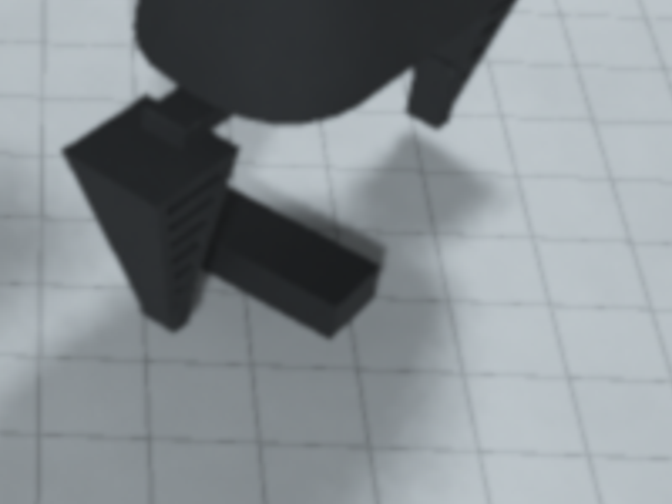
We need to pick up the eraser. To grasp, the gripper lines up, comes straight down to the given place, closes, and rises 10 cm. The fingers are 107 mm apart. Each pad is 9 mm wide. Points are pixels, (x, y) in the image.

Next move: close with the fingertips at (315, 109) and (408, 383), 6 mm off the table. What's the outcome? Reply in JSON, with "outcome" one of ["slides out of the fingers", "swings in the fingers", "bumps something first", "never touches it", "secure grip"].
{"outcome": "slides out of the fingers"}
